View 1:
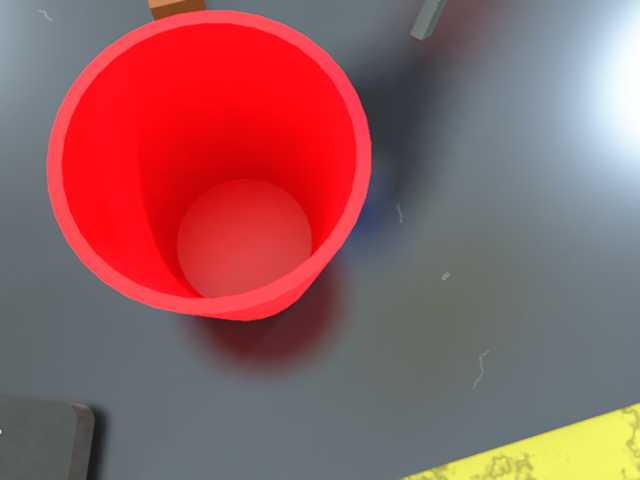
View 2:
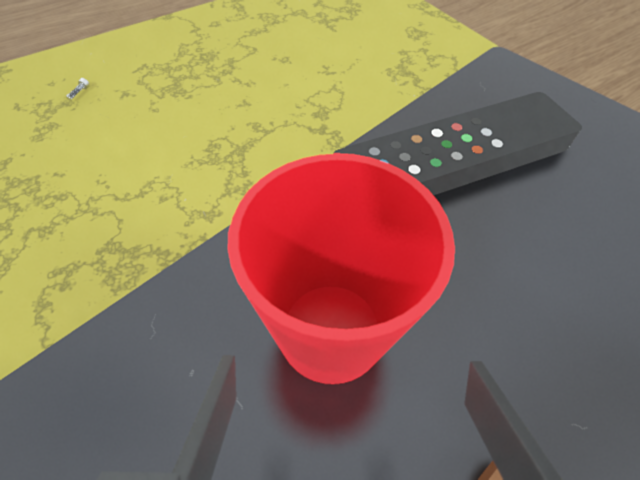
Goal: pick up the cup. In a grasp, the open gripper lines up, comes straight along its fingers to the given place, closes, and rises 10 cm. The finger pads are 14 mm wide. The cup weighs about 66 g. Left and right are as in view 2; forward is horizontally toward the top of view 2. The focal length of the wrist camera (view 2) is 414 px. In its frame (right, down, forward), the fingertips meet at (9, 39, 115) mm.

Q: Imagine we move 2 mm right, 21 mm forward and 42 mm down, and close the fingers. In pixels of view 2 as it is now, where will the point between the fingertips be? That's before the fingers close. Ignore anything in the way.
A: (345, 356)

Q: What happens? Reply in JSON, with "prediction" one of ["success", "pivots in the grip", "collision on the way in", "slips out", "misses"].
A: {"prediction": "slips out"}
